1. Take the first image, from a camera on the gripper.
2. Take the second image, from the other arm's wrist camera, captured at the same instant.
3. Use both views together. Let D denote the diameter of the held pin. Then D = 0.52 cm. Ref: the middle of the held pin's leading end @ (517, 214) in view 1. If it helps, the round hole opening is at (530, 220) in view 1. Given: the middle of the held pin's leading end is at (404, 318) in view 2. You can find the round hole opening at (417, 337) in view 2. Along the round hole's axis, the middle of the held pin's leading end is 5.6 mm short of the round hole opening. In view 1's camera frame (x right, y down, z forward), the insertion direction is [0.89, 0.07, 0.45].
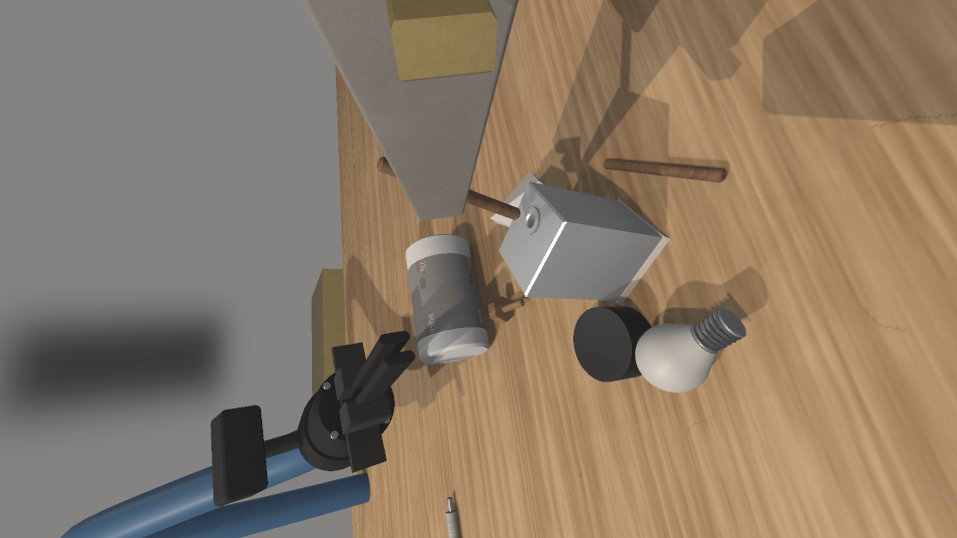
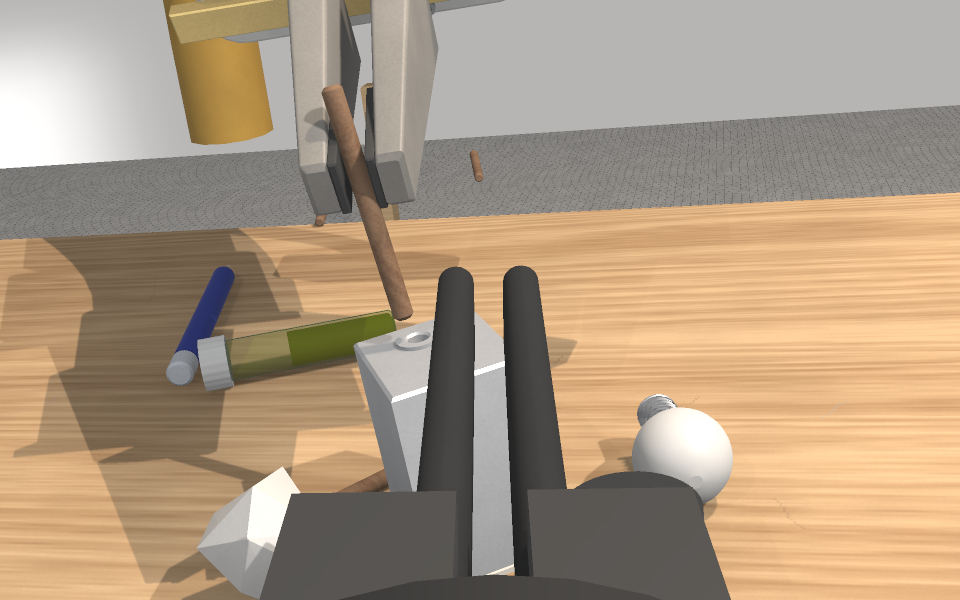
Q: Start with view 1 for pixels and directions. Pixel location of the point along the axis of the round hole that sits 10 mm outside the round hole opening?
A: (510, 217)
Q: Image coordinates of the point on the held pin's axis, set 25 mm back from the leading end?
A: (466, 195)
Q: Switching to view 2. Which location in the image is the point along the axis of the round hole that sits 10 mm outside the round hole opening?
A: (409, 301)
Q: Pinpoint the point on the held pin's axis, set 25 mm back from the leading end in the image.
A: (374, 224)
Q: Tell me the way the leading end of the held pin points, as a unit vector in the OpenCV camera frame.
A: [0.28, 0.93, 0.25]
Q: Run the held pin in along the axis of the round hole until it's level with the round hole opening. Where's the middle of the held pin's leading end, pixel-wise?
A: (409, 338)
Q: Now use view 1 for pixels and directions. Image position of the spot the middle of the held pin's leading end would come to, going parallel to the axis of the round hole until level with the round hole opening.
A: (529, 216)
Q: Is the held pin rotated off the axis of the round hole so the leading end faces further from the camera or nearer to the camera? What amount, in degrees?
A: 1° further
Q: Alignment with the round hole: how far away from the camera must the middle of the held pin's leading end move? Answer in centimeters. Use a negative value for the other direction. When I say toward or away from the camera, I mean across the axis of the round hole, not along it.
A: -0.15
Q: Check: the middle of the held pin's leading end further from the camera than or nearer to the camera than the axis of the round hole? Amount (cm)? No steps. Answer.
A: 0.15 cm further
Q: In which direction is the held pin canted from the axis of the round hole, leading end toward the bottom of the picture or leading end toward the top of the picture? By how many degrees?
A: 9° down
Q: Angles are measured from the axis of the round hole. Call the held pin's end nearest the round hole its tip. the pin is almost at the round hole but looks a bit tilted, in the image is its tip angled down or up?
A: its tip is angled down.
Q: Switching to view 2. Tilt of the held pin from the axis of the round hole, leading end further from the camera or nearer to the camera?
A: Nearer
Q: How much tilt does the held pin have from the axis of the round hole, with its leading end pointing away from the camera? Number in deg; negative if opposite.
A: -8
